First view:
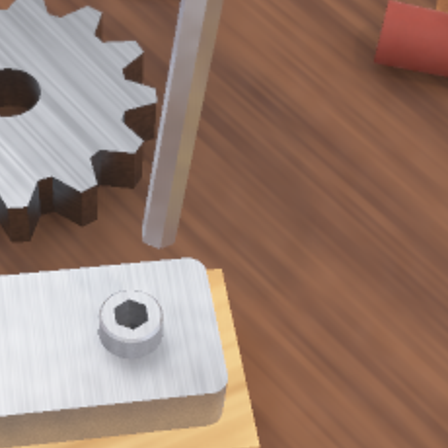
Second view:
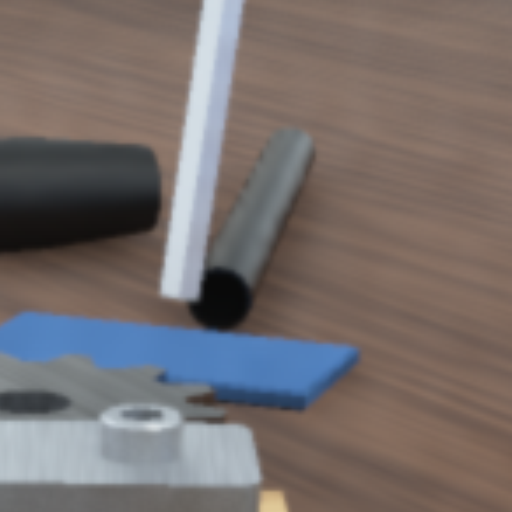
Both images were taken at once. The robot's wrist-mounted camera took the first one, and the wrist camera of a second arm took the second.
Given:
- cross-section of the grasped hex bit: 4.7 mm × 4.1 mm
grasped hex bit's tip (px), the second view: [178, 297]
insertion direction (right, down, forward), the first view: [-0.03, 0.50, 0.87]
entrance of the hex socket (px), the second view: [142, 414]
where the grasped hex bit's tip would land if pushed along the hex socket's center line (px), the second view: [175, 407]
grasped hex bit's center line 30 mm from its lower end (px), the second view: [220, 19]
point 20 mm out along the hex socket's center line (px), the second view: [146, 232]
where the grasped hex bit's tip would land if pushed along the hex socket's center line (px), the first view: [154, 294]
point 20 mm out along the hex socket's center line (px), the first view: [133, 220]
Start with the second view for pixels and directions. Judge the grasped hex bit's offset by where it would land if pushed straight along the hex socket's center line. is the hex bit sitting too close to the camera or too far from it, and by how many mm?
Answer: too far from the camera, 3 mm
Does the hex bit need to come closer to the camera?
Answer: Yes.
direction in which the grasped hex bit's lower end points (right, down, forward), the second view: [-0.14, 0.98, 0.12]
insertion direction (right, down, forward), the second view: [-0.01, 0.96, 0.26]
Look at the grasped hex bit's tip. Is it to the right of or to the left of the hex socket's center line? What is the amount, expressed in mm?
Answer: right, 4 mm
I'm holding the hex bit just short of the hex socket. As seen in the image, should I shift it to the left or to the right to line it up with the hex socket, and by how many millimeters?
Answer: To the left, 4 mm
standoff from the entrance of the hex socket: 12 mm
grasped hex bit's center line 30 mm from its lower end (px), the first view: [195, 37]
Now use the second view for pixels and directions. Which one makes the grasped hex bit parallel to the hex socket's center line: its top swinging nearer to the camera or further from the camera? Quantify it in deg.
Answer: nearer, 9 degrees
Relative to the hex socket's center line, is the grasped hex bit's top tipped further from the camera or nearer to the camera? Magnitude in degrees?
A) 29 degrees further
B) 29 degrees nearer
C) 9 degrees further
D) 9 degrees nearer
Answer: C
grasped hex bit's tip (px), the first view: [157, 238]
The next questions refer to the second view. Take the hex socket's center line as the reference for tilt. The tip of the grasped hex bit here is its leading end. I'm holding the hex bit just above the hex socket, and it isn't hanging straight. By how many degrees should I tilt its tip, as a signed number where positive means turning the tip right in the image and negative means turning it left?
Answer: 7°
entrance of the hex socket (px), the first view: [131, 314]
